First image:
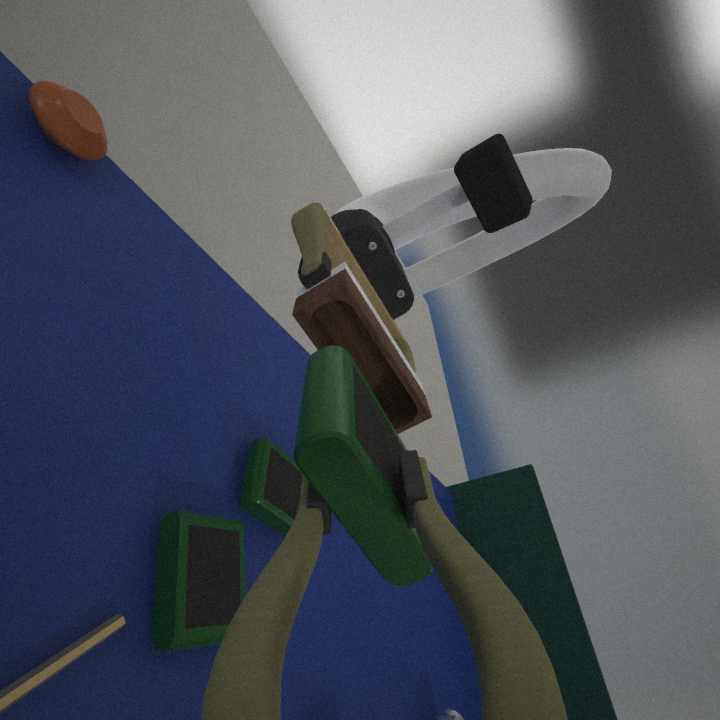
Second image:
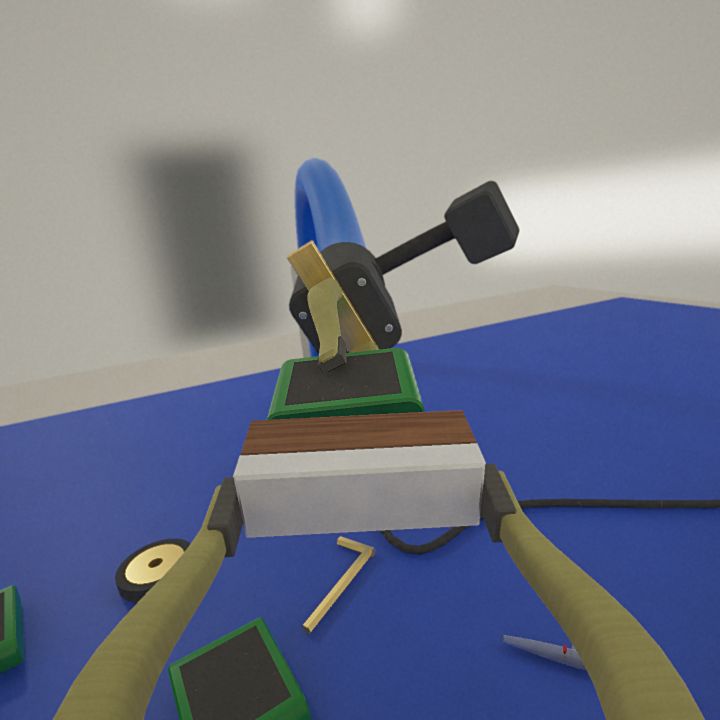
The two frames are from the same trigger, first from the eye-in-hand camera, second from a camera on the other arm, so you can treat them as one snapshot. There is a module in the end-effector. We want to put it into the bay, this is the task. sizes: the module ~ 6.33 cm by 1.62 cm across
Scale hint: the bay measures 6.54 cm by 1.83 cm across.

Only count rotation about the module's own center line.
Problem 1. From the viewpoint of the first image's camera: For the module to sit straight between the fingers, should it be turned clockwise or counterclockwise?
Clockwise
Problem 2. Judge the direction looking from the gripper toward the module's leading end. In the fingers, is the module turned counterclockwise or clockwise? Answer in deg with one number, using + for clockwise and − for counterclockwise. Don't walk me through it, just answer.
-24
